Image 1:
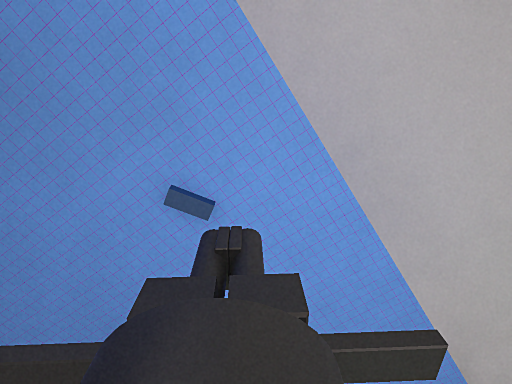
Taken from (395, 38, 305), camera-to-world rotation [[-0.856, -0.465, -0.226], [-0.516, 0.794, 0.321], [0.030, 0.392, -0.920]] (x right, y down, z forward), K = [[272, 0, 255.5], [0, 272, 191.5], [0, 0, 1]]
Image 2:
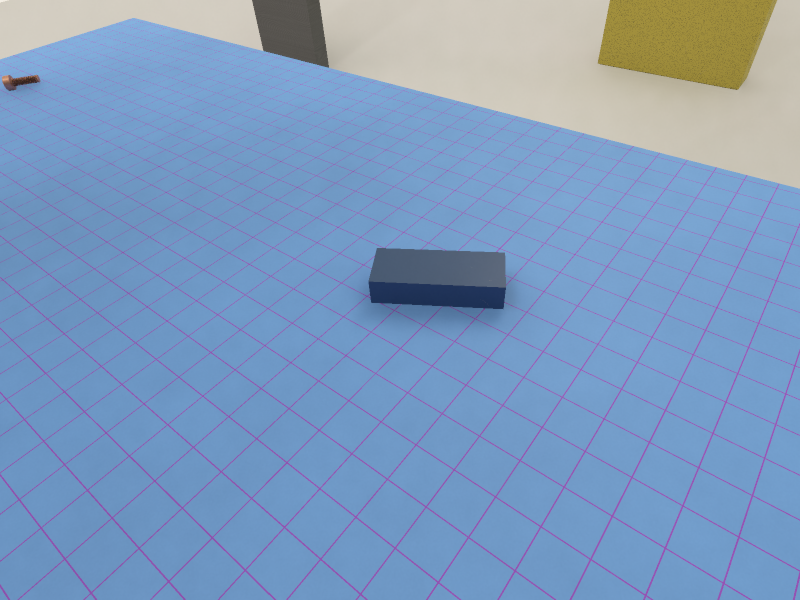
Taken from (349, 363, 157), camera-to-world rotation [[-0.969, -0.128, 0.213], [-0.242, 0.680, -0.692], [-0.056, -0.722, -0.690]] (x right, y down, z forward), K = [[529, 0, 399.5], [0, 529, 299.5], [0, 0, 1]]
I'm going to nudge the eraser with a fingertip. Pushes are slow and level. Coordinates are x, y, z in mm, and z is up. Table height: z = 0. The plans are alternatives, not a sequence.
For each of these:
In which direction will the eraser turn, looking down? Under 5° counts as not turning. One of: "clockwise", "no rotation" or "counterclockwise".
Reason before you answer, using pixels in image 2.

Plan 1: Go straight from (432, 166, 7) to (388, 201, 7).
Center of mass: (438, 277)
Path: (350, 224) to (423, 283)
Looking along the push, its line passes 8 mm right of the center of mass.
Pushing on the right turns it counterclockwise.
Answer: counterclockwise

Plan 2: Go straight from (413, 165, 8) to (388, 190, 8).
Center of mass: (438, 277)
Path: (389, 226) to (428, 265)
Looking along the push, its line passes 1 mm right of the center of mass.
The fingertip meets that side 37° from head-on, so it slides along it, and the force ends up right of the center of mass.
That turns it counterclockwise.
Answer: counterclockwise
